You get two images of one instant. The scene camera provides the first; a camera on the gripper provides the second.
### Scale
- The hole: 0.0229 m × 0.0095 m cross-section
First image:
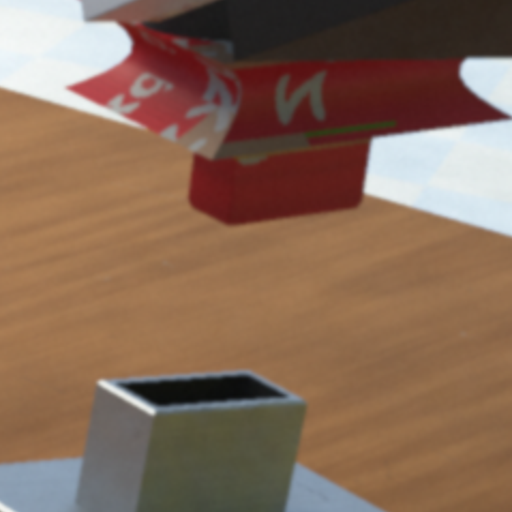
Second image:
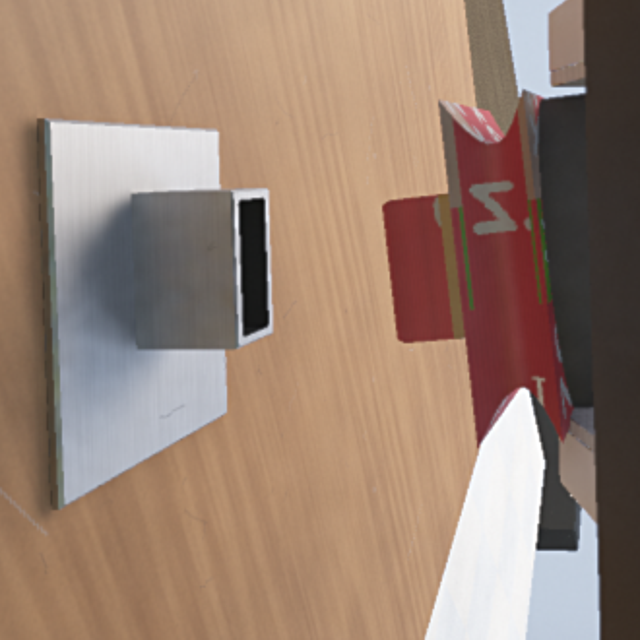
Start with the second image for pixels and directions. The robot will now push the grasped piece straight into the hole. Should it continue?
No. Tilt the grasped piece's tail end 5° toward the bottom of the picture, pivoting on its leading end. Move the grasped piece 1 mm toward the top of the picture and 7 mm further from the camera. Then push it straight in.

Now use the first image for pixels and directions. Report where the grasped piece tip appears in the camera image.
(274,207)

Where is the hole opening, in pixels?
(203,390)

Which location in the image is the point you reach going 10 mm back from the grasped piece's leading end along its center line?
(284,133)

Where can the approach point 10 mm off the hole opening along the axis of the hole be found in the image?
(216,319)

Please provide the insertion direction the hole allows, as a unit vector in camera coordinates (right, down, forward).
[-0.11, 0.93, 0.35]

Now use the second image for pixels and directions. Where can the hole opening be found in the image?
(254,265)

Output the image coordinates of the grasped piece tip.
(398,269)

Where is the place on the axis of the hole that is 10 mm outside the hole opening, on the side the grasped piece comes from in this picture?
(310,264)

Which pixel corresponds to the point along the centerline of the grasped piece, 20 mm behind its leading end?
(521,257)

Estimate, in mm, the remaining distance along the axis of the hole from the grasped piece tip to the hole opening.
28 mm

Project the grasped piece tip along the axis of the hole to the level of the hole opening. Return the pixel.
(234,271)

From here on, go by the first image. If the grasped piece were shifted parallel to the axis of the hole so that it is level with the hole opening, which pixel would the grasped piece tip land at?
(234,407)
